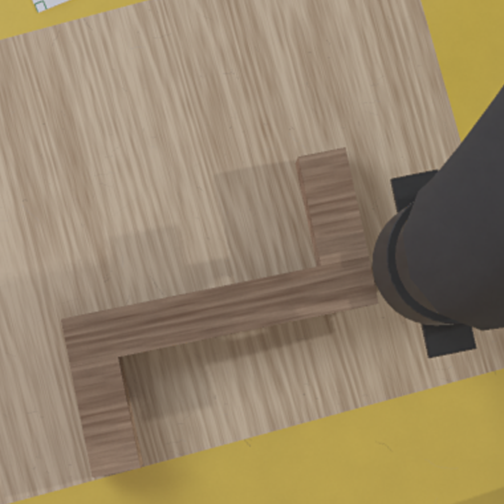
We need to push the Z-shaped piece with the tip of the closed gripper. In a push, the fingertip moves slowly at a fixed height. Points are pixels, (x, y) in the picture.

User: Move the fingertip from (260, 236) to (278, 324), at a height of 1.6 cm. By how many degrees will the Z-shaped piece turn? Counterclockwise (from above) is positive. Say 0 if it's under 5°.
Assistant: -20
